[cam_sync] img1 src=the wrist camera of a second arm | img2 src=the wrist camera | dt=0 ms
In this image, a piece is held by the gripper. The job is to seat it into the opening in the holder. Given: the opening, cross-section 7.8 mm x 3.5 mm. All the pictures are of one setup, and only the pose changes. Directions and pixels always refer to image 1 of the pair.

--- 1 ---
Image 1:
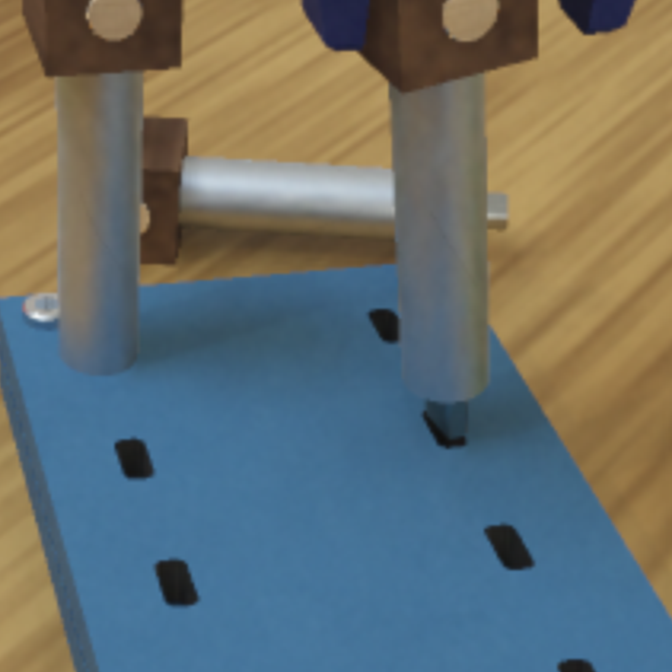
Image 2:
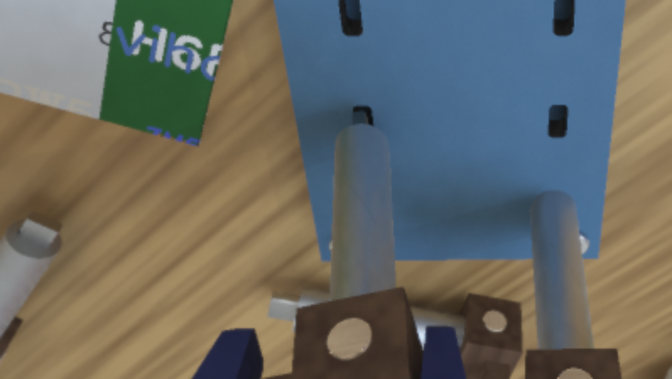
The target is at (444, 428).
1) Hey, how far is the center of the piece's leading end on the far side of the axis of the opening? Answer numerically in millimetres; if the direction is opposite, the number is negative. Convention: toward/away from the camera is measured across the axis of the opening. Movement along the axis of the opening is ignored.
0
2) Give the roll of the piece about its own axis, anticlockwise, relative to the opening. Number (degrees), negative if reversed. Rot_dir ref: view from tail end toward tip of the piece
7
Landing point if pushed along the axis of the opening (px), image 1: (445, 428)

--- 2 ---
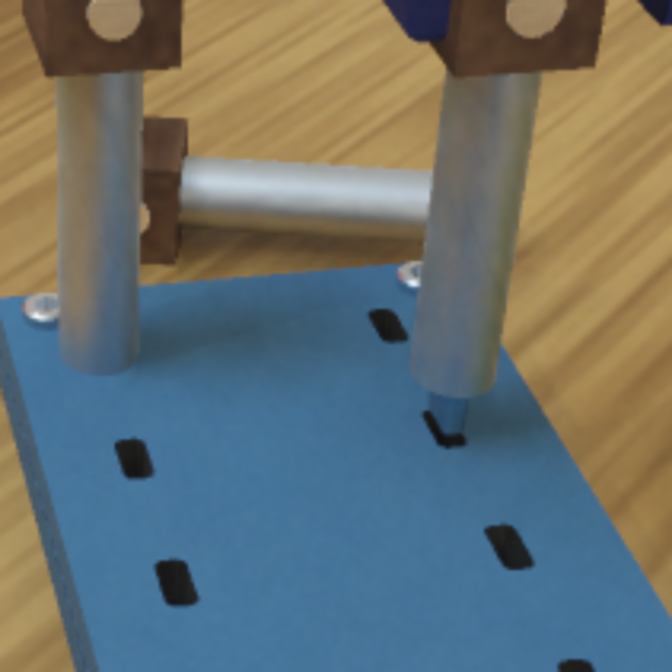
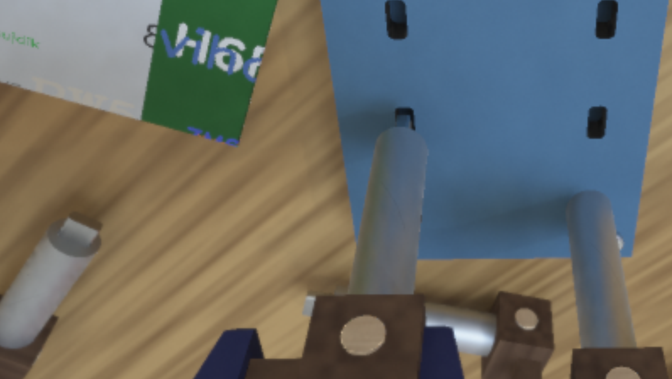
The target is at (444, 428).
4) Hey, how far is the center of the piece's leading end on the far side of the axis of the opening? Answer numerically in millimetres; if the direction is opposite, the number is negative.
0
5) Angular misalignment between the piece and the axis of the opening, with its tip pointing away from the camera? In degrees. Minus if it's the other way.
0
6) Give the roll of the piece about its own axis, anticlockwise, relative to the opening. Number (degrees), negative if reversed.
0
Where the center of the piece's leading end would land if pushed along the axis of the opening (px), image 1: (444, 428)

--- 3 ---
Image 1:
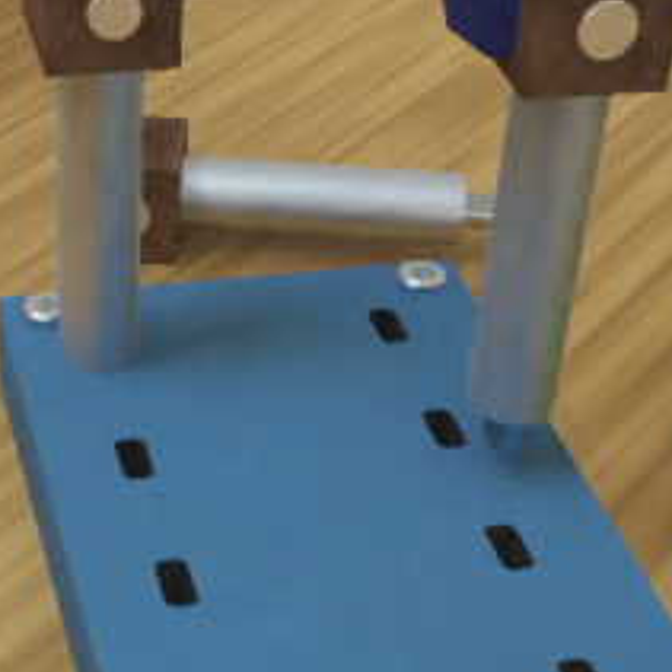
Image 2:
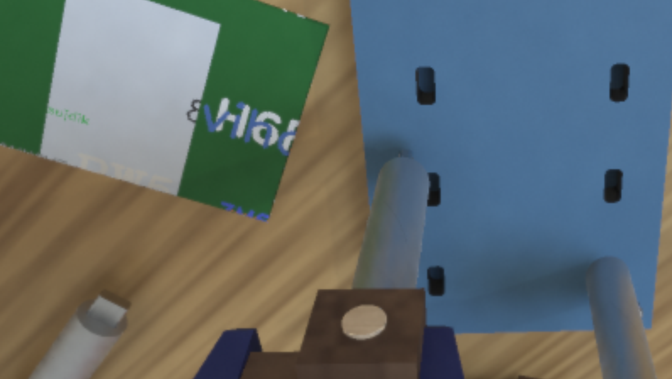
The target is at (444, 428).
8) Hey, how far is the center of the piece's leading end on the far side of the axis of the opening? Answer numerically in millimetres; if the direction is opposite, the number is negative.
-5
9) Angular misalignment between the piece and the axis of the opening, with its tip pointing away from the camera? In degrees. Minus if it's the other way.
0
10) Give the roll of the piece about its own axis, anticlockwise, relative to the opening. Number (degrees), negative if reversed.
-1
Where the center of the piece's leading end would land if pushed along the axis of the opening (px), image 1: (499, 459)

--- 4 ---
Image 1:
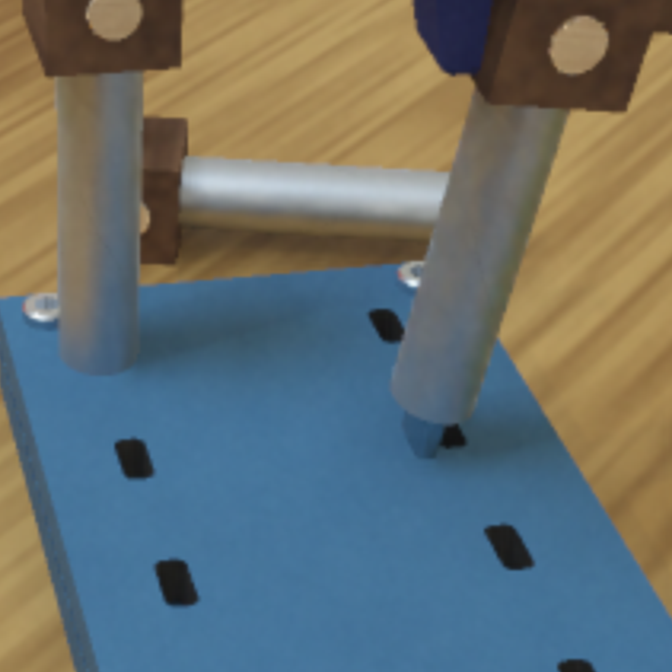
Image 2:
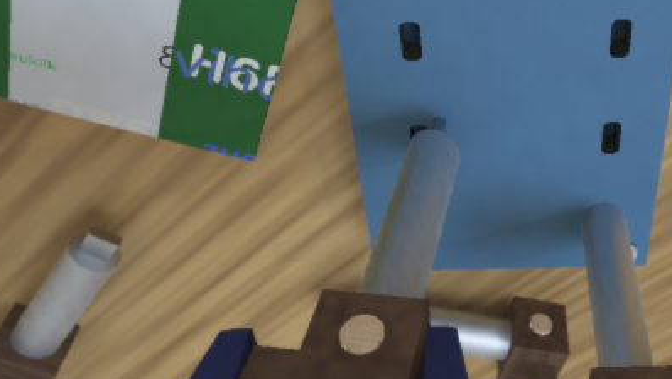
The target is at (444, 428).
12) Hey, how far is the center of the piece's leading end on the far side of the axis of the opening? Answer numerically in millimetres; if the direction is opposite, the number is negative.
-4
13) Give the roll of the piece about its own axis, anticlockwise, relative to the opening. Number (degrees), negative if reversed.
-1
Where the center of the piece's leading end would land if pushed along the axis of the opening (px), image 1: (417, 444)
